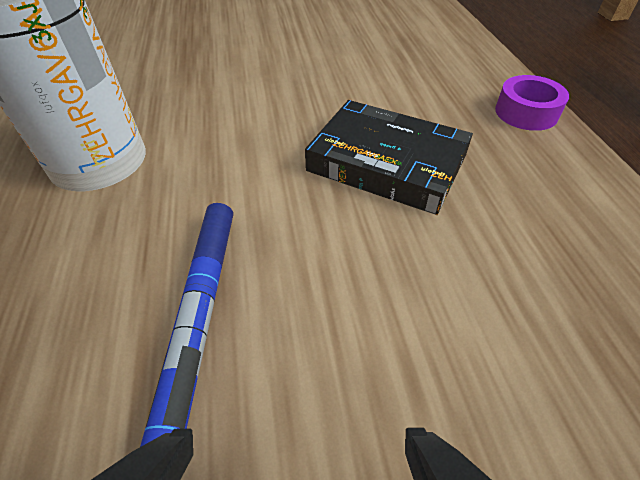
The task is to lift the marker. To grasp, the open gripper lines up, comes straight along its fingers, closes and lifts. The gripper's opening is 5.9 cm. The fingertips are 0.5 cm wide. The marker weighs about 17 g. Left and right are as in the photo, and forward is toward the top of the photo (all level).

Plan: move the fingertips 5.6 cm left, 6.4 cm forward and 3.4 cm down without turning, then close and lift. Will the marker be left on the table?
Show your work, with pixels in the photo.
Open fingertips: [116, 308] and [248, 307]
Their height above the table: 2.7 cm
Way in: clear.
Between the pads: nothing. They close 1.3 cm short of it.
Answer: Yes

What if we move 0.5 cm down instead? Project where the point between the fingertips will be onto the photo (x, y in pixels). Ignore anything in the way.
[299, 446]

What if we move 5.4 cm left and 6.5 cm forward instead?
[162, 259]

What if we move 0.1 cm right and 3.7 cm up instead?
[294, 392]

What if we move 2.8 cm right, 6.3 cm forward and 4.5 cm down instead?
[368, 320]
